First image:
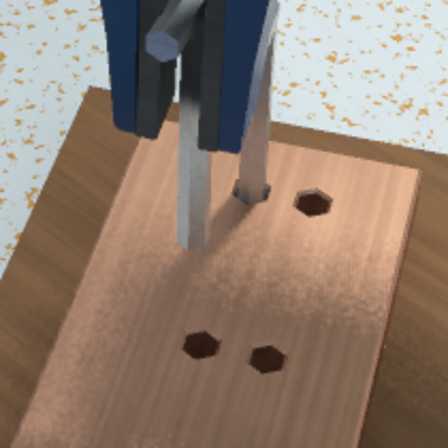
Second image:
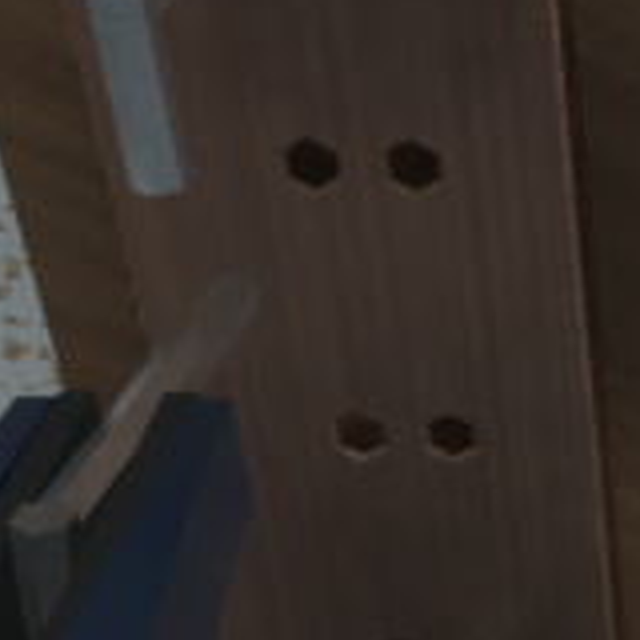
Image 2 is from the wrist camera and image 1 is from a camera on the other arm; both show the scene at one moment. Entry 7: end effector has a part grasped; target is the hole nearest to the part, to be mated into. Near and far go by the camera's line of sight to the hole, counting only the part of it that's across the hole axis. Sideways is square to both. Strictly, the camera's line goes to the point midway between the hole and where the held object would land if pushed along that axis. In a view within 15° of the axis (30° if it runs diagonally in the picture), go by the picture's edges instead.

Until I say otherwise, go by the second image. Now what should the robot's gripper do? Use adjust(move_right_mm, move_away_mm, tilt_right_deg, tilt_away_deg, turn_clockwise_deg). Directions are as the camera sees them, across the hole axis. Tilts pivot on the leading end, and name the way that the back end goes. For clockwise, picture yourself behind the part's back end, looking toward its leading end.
adjust(0.7, -1.2, 5, 5, -4)

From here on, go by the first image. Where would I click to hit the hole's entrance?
[200, 342]

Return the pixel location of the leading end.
[193, 241]

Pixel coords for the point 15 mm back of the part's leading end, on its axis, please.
[195, 127]

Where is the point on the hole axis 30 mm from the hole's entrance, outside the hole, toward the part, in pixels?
[209, 147]

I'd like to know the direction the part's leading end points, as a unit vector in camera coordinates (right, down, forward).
[-0.03, 0.85, 0.53]

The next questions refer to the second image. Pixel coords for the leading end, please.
[236, 293]

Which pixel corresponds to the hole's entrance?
[310, 167]

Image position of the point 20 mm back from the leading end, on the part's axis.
[127, 437]

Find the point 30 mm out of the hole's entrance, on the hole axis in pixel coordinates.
[196, 398]

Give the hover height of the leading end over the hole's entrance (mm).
17

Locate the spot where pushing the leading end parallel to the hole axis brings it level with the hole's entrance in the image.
[296, 175]

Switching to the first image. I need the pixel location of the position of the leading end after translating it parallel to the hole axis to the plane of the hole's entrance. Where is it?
[188, 345]
